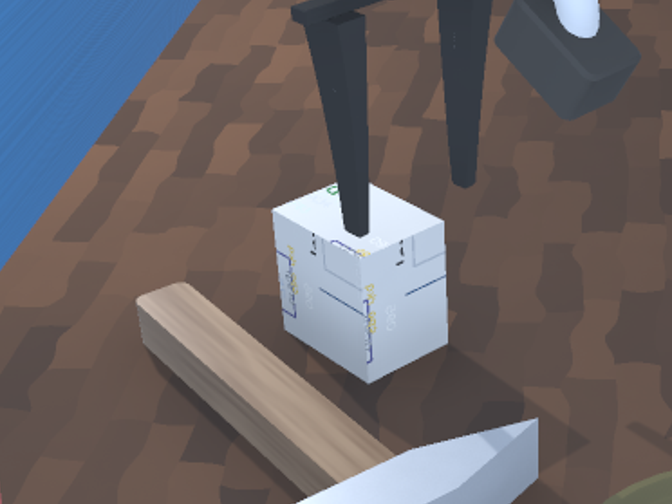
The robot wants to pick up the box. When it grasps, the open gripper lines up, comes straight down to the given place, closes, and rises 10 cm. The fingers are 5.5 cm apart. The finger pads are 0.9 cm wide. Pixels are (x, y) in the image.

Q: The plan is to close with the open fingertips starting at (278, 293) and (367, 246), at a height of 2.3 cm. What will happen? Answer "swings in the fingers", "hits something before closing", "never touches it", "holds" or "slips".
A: holds
